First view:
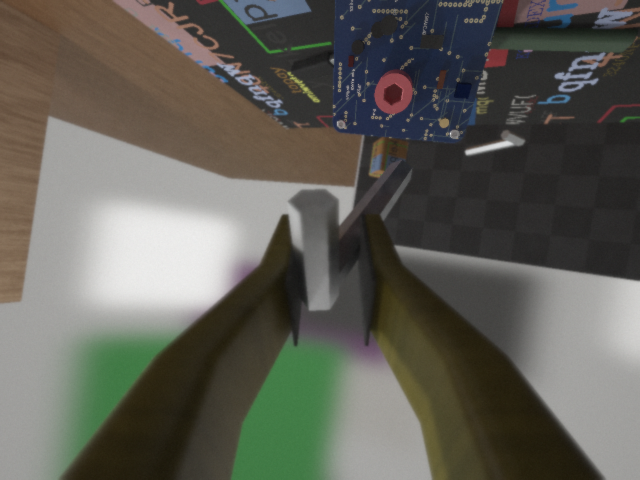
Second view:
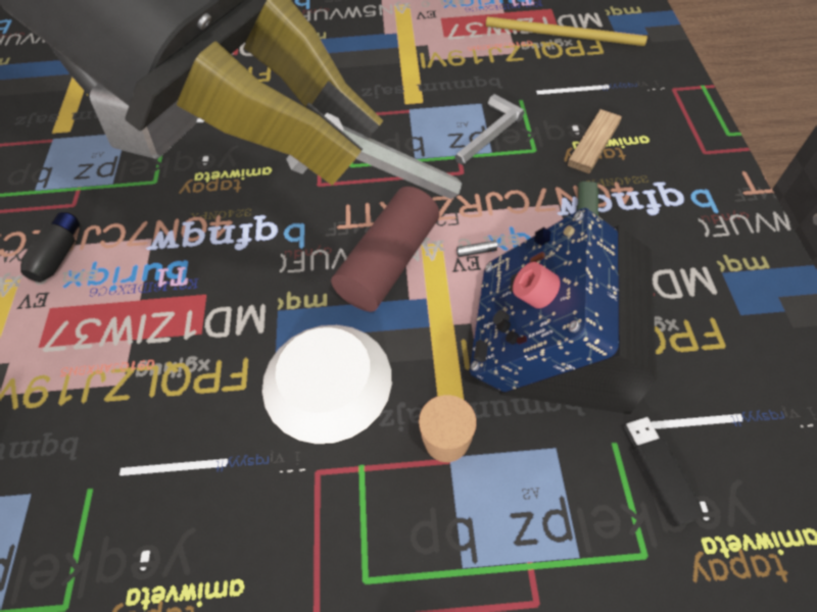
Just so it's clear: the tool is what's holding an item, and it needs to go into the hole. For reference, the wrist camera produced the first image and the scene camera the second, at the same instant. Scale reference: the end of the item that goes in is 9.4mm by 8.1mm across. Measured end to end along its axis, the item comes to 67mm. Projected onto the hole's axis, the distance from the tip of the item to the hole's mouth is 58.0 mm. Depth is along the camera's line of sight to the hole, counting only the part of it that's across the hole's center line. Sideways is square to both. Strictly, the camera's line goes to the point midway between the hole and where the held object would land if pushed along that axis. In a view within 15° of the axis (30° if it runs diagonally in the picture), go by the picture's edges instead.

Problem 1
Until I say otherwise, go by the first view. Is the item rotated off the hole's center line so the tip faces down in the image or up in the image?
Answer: Up
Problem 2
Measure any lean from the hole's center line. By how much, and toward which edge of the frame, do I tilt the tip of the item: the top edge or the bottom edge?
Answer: 2° toward the bottom edge
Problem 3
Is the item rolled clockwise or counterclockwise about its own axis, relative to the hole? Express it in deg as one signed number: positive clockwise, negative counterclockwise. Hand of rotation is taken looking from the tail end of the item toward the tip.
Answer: -1
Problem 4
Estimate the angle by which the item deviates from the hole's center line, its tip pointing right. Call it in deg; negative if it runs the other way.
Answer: 15
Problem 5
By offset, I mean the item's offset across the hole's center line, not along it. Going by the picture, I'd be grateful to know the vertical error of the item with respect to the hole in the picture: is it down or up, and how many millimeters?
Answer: Down, 14.3 mm
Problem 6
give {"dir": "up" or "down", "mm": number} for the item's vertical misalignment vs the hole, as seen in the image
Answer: {"dir": "down", "mm": 14.3}
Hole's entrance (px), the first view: [393, 94]
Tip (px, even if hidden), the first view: [401, 170]
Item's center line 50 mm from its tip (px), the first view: [342, 250]
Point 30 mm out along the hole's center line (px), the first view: [388, 109]
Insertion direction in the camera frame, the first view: [0.22, -0.59, 0.77]
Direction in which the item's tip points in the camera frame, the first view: [0.46, -0.57, 0.68]
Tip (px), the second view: [455, 189]
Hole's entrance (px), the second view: [526, 279]
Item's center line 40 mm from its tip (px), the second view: [377, 154]
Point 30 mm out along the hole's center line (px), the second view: [479, 249]
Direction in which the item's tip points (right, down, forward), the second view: [0.79, 0.22, 0.57]
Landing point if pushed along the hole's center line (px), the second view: [550, 253]
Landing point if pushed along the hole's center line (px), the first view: [405, 125]
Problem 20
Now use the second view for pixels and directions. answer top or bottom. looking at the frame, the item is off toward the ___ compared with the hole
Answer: top
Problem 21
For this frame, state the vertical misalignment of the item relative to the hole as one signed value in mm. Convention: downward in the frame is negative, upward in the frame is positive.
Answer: +16.0 mm
